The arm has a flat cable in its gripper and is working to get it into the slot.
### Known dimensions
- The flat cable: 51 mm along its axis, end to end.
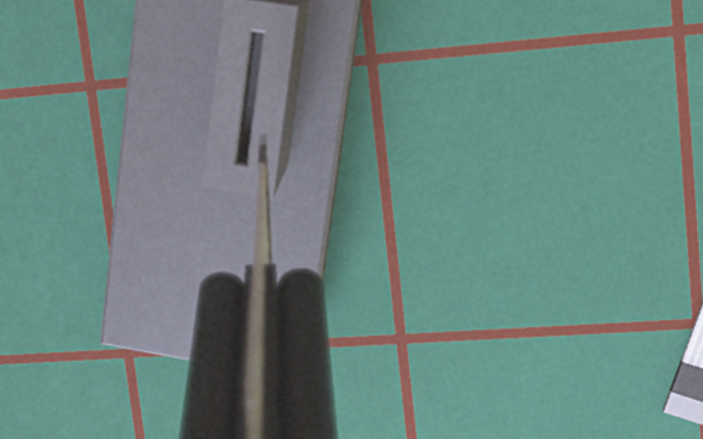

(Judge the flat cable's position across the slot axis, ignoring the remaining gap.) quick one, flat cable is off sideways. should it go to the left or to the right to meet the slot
to the left
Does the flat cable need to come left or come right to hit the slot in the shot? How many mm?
Left, 4 mm
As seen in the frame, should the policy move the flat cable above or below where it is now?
Above
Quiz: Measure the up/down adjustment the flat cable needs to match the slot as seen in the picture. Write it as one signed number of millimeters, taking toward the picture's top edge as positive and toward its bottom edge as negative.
+11 mm
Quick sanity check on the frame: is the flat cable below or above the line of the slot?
Below
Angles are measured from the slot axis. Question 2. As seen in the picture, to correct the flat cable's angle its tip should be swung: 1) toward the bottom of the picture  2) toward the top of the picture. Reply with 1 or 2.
1
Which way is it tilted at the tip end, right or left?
left
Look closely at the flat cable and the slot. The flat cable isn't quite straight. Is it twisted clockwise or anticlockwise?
anticlockwise
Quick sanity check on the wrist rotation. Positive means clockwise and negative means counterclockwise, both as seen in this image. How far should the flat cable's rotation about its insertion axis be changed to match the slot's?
9°
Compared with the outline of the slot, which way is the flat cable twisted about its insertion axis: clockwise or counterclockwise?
It's twisted counterclockwise.
